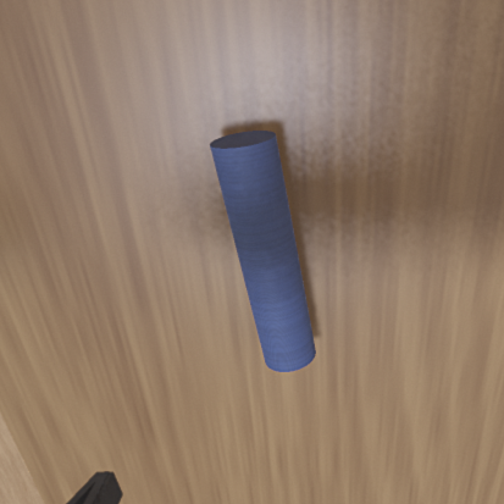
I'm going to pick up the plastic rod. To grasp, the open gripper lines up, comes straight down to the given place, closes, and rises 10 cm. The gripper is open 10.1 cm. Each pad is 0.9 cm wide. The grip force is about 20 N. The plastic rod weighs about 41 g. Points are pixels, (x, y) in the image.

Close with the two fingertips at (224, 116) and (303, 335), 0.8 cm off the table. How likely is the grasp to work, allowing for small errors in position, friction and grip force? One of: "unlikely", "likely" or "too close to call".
unlikely
